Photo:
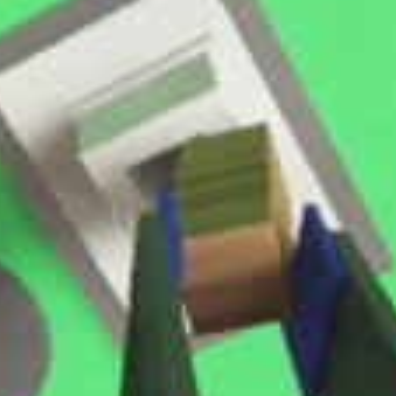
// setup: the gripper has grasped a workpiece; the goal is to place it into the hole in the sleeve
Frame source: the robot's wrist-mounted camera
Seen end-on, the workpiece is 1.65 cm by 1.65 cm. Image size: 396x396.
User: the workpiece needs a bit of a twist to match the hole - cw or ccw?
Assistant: ccw
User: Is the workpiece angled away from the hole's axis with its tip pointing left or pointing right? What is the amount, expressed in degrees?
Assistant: right, 7.5°
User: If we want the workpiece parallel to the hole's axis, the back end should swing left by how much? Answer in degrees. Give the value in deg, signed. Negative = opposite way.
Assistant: -7.5
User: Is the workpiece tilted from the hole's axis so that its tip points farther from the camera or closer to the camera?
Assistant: farther
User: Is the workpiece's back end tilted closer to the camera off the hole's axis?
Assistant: yes
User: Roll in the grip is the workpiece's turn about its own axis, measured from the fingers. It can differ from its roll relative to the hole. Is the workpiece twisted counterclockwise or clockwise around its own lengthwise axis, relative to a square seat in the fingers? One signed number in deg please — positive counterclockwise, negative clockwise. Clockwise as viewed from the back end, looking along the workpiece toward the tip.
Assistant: 23.9
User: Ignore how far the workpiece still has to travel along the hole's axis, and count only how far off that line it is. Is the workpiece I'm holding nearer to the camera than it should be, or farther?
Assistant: It's nearer than it should be.
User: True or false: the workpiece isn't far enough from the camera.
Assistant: True
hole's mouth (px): [183, 185]
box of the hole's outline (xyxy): [124, 131, 241, 235]
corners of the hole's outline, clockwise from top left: [124, 169], [202, 131], [241, 200], [164, 235]
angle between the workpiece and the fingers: 9.9°
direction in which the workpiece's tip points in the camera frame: [0.24, -0.32, 0.92]
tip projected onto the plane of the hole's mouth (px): [233, 158]
